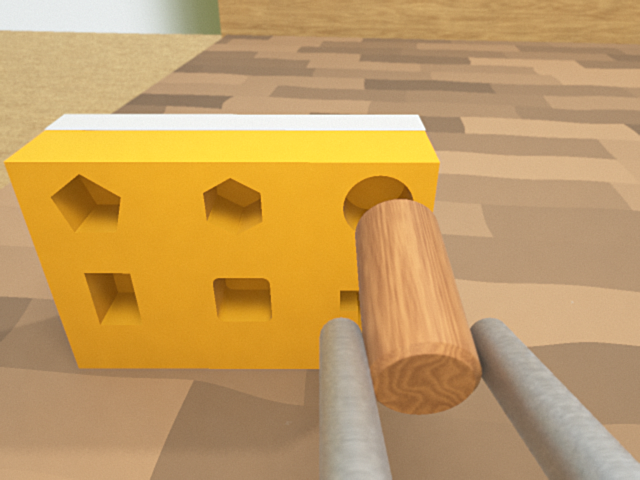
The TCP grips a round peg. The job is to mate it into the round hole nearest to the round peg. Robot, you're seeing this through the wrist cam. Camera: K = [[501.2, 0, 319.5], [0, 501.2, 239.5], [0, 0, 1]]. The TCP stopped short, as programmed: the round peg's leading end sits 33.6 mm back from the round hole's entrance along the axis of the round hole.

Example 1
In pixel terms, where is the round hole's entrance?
[378, 207]

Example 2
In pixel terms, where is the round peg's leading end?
[396, 230]

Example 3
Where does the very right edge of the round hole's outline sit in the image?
[413, 200]

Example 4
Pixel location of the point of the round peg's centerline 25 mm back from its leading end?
[404, 279]

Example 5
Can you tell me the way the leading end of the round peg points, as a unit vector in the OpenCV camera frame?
[0.01, -0.62, 0.79]

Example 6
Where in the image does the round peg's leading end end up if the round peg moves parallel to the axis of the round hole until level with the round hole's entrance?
[385, 187]

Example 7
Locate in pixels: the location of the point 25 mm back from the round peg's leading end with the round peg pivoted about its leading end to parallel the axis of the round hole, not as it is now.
[406, 272]

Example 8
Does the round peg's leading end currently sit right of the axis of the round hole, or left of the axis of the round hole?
right

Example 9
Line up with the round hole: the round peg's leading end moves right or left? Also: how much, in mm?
4.8 mm left

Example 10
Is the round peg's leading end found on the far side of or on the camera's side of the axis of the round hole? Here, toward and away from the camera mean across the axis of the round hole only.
camera's side

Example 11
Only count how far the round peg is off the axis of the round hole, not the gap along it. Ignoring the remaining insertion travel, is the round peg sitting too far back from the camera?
No.

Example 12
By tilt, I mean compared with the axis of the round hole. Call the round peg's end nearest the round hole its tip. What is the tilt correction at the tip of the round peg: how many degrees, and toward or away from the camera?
6° away from the camera

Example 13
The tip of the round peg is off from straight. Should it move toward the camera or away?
away

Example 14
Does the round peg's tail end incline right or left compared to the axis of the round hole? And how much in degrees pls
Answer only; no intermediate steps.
2 degrees left

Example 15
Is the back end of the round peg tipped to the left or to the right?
left
